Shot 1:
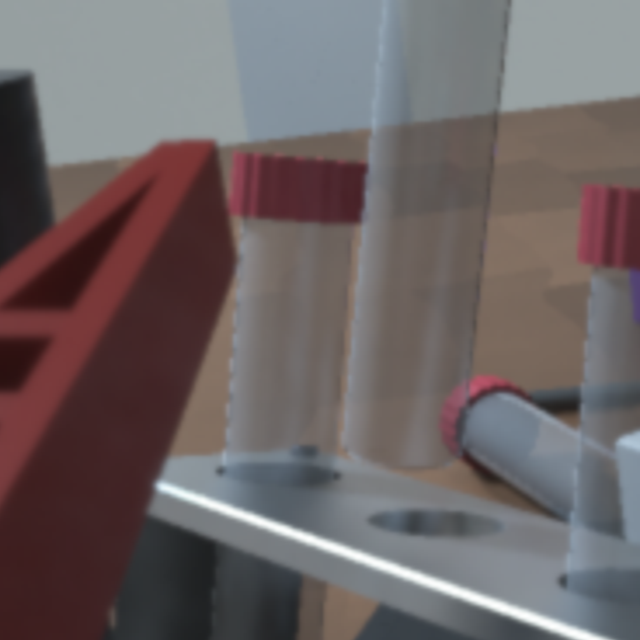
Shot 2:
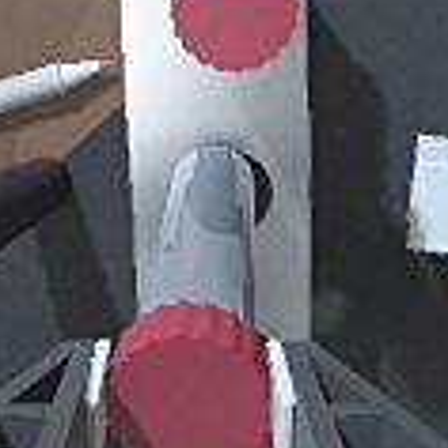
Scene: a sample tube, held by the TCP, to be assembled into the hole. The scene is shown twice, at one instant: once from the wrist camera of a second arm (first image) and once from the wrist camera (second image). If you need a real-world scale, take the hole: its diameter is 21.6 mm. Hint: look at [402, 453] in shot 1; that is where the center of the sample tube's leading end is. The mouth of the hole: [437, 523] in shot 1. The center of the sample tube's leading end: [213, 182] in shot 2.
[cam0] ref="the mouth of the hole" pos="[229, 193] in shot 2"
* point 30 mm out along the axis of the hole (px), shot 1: [452, 333]
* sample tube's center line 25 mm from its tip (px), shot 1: [417, 299]
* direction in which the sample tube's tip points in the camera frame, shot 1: [-0.13, 0.98, 0.17]
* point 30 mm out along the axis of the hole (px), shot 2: [235, 221]
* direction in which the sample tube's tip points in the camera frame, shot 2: [0.06, -0.48, 0.88]
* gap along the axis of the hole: 10.4 mm
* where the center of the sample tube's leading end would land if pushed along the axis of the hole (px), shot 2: [212, 174]
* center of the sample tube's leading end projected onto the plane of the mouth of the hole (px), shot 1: [397, 518]
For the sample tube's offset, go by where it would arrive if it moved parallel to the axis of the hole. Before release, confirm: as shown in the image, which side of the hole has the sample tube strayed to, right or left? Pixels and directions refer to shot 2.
Left
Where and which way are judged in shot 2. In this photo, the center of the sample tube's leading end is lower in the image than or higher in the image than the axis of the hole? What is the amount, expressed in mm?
4.9 mm higher
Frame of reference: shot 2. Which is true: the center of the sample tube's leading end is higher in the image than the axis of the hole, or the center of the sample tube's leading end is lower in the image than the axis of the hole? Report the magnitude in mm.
4.9 mm higher
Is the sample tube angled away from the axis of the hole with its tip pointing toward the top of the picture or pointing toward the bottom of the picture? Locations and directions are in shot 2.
up
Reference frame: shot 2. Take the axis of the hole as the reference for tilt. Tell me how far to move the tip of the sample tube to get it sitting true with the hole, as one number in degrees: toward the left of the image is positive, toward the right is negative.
4°
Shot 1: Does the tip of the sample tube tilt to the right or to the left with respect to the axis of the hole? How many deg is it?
1° left
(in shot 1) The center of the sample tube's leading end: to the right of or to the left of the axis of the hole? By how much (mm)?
6.2 mm left
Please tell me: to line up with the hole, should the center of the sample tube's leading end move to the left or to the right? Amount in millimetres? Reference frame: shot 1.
6.2 mm right
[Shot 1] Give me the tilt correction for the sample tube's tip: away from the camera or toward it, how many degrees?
Toward the camera, 8°
